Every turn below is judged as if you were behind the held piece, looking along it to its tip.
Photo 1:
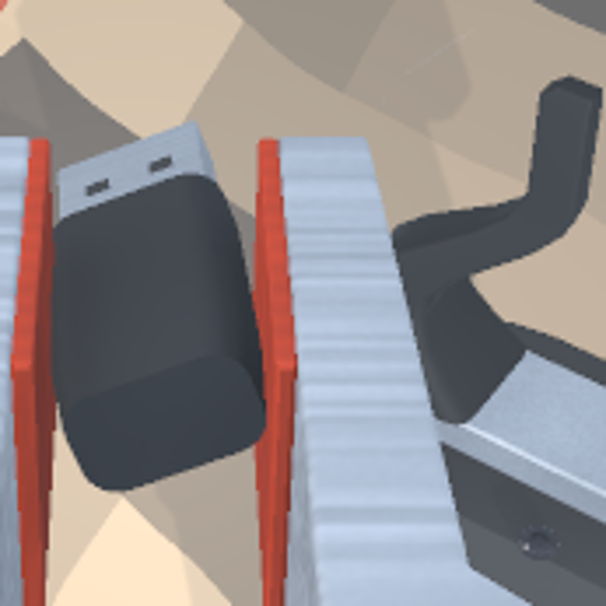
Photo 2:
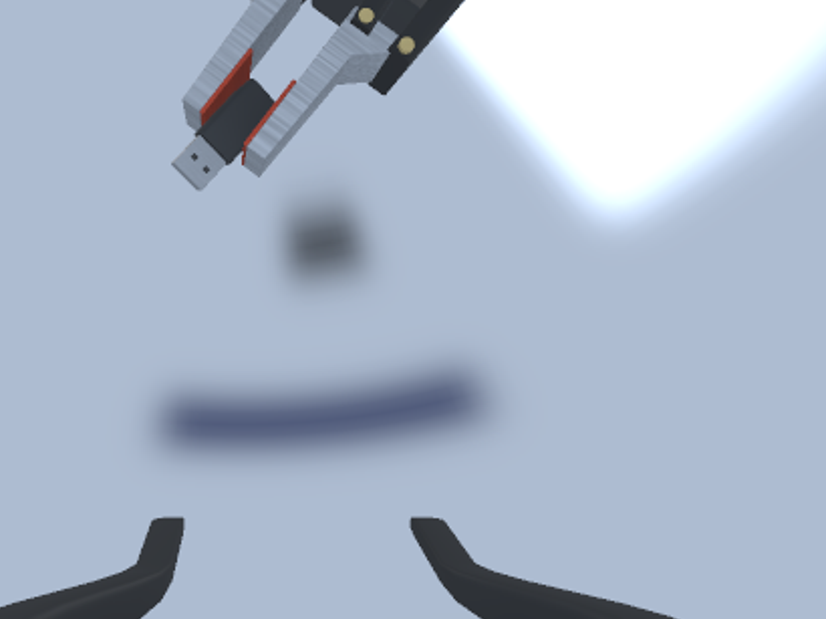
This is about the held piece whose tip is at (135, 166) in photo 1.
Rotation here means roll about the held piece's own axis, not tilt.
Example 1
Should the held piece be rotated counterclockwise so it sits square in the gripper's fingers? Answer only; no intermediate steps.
no
